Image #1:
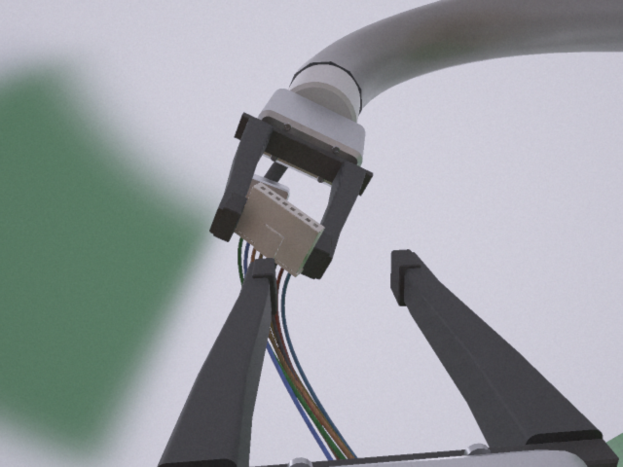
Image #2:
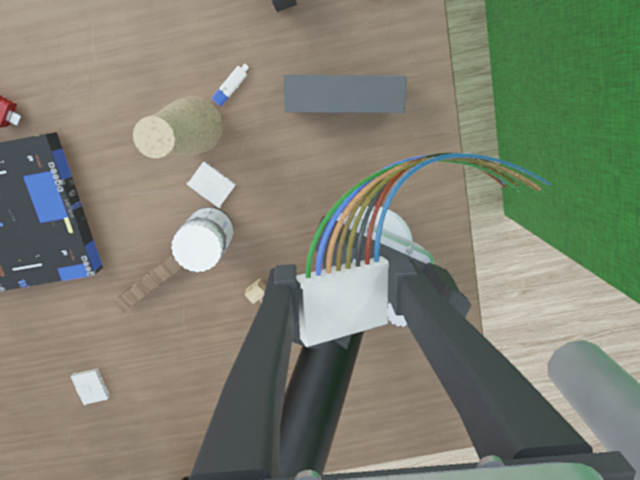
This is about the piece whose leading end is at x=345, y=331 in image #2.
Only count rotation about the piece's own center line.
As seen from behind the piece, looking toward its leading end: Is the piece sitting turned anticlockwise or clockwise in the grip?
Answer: Anticlockwise
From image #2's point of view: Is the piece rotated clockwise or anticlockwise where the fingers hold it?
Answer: Anticlockwise
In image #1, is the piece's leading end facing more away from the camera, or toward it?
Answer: Toward
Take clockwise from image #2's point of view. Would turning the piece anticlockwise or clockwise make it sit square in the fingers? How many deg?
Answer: 20.5° clockwise
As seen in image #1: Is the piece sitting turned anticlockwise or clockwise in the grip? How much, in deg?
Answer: 20.5° clockwise
